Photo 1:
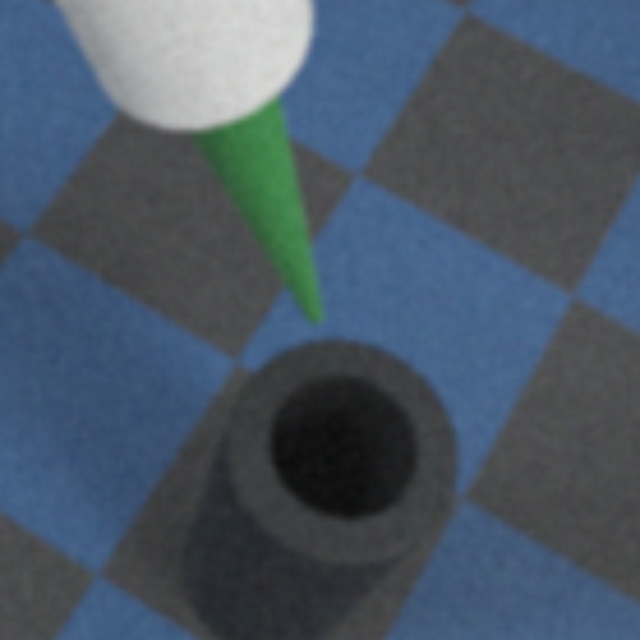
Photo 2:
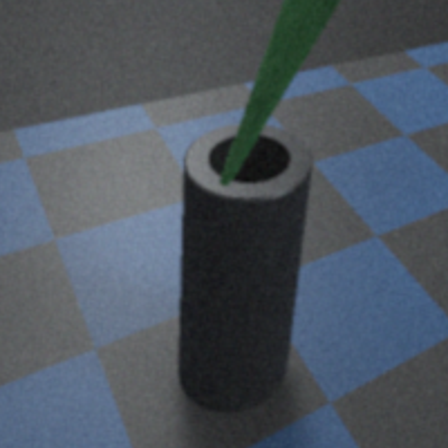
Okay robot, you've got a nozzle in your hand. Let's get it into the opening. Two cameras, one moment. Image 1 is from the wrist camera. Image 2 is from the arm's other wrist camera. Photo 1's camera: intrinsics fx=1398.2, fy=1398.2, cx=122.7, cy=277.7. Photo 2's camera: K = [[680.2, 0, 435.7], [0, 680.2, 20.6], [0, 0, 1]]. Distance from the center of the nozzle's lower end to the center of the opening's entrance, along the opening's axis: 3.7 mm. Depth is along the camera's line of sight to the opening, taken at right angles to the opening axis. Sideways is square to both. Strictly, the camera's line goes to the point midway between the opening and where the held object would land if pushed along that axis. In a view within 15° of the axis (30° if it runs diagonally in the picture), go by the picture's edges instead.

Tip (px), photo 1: [315, 316]
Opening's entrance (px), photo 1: [343, 445]
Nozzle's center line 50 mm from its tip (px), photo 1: [192, 11]
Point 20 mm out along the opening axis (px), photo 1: [389, 370]
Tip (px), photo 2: [224, 182]
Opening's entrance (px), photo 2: [250, 157]
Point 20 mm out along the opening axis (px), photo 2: [257, 57]
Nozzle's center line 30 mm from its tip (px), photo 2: [292, 38]
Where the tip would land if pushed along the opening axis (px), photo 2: [223, 200]
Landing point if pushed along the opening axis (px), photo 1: [308, 331]
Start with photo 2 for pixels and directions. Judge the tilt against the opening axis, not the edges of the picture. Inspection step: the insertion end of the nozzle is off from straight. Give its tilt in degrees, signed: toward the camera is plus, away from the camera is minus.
-10°
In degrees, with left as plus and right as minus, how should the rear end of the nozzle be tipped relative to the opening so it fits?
+15°
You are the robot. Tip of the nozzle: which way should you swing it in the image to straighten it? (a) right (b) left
a
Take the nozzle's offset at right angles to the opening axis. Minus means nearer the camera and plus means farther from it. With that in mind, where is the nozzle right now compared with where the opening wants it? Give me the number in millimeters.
-11.1 mm
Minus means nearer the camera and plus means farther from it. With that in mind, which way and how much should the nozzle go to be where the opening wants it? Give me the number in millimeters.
+11.1 mm
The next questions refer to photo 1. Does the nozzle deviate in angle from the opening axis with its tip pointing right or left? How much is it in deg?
Right, 16°
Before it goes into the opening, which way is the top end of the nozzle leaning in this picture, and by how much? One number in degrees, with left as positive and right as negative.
16°
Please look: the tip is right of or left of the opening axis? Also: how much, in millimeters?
Left, 7.7 mm
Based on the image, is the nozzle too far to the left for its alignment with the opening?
Yes
